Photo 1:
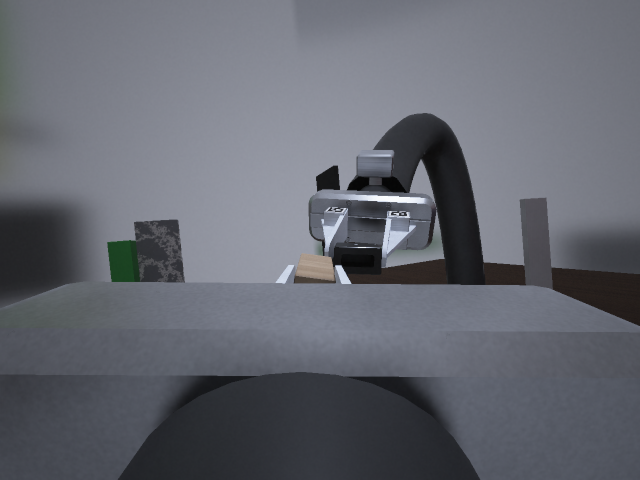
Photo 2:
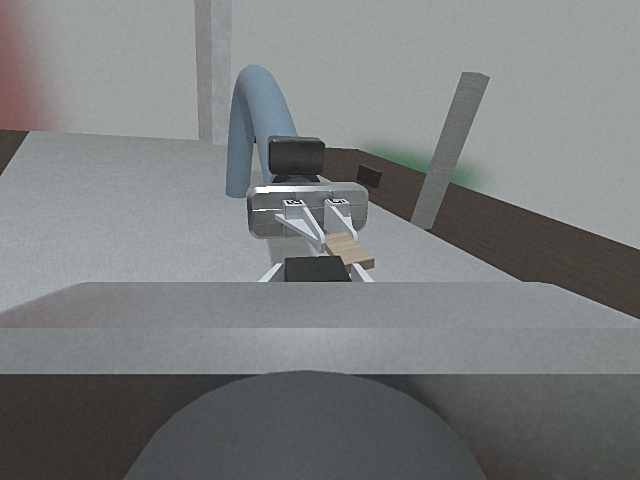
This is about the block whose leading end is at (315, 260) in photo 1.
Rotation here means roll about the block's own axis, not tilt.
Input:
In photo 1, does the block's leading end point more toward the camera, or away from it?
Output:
away
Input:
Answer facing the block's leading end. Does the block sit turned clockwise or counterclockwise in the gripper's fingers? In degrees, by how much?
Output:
7° counterclockwise
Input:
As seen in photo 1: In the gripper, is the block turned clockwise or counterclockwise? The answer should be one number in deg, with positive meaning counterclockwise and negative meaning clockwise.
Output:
-7
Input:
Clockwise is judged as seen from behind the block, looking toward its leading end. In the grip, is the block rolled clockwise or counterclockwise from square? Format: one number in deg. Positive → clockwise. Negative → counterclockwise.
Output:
7
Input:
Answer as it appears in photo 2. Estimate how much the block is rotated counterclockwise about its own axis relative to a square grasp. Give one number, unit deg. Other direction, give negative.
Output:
7
